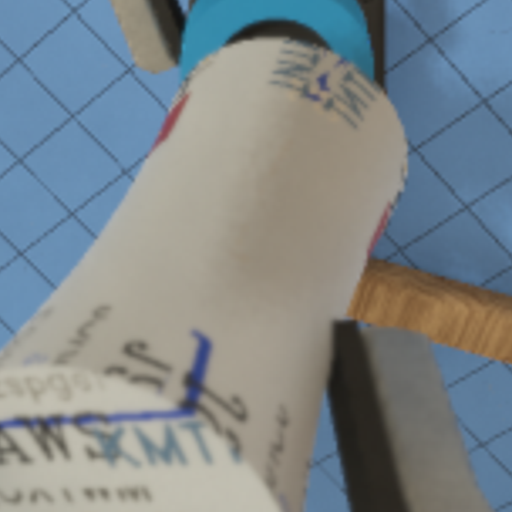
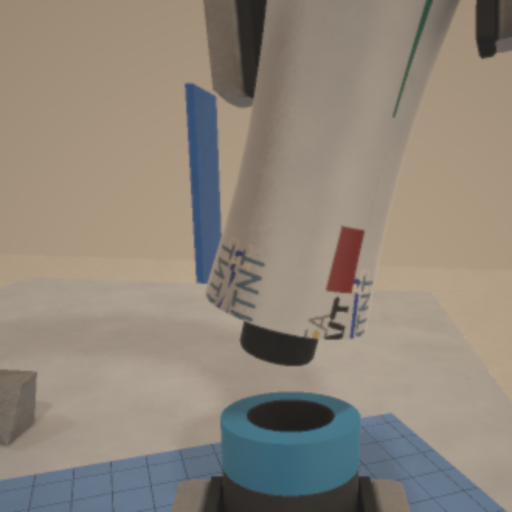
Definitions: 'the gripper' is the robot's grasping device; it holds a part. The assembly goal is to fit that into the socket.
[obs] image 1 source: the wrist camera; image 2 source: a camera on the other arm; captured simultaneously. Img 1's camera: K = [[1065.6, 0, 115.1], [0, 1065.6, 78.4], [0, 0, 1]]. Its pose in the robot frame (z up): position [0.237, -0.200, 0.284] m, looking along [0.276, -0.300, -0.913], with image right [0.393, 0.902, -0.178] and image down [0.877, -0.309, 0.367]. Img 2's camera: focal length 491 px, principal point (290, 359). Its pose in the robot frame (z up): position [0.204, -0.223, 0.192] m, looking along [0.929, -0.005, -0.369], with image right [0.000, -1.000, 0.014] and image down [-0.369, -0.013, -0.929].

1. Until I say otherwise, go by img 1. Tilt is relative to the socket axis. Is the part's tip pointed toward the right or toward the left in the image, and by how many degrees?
Toward the right, 14.4°
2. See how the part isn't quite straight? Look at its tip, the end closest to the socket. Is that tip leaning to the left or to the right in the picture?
Right
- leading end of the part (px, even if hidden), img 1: (298, 117)
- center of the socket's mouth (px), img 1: (275, 73)
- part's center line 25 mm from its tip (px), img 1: (245, 228)
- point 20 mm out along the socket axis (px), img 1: (277, 151)
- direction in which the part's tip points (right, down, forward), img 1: [0.36, -0.43, 0.82]
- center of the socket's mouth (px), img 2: (290, 414)
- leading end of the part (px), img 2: (276, 350)
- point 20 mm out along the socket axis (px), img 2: (290, 307)
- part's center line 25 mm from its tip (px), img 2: (310, 210)
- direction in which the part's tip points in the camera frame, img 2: [-0.23, 0.91, 0.35]
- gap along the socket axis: 0.0119 m
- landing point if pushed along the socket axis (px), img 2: (276, 412)
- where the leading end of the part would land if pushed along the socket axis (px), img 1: (296, 73)
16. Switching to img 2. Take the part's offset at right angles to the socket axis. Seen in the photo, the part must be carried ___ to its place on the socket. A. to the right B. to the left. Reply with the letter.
A
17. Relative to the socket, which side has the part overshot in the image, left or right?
Left
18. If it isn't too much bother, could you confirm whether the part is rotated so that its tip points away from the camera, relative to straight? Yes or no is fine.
Yes
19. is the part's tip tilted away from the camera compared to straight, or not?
yes
